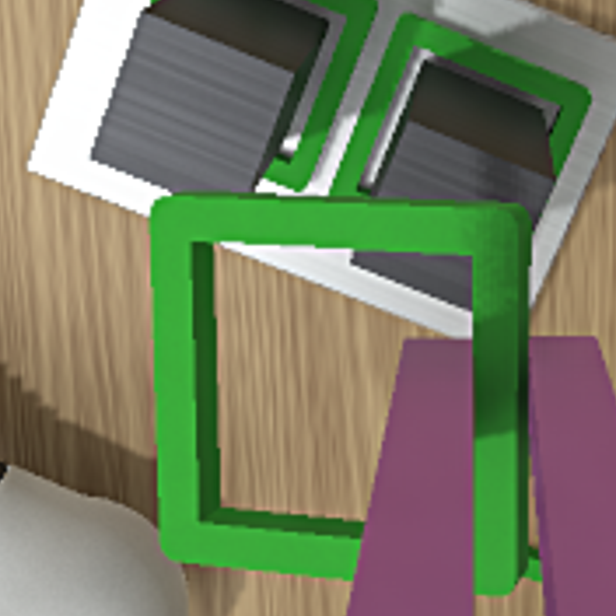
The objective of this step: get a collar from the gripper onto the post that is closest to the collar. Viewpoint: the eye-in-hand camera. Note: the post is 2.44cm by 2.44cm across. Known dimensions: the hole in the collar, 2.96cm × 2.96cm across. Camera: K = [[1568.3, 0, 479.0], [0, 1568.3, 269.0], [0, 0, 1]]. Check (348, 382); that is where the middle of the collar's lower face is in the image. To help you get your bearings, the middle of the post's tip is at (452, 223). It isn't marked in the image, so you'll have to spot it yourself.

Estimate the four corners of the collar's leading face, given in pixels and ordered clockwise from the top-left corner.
(172, 188), (532, 203), (529, 580), (183, 543)
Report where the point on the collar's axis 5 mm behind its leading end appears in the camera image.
(331, 393)
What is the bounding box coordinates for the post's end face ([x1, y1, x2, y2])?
[349, 120, 556, 321]
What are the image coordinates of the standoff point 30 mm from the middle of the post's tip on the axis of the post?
(447, 280)
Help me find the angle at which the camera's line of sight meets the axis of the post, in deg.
15 deg
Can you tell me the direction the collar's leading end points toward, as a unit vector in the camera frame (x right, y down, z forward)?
[0.28, -0.16, 0.95]
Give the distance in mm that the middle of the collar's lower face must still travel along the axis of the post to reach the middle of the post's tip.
Can't tell exactly when looking along the axis: roughly 64 to 89 mm. A side view would help.
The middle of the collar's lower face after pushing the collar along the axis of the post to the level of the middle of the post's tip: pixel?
(393, 194)
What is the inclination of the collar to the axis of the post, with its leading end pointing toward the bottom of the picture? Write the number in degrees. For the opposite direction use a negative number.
7
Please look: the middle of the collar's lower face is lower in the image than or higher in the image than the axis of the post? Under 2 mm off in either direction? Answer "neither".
higher
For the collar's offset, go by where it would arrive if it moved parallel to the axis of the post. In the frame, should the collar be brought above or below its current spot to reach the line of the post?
Below
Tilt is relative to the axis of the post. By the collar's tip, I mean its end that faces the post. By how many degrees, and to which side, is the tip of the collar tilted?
16° to the right
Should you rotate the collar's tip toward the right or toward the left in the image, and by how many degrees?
Toward the left, 16°
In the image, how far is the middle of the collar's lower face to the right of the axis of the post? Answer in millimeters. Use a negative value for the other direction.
-8.9
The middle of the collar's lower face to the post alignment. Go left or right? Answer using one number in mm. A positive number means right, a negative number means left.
8.9
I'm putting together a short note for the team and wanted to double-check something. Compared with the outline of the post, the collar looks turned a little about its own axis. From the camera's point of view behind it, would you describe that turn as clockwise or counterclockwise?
Counterclockwise
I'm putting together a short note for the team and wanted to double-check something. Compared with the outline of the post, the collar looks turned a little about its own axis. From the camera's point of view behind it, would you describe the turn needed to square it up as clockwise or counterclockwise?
Clockwise
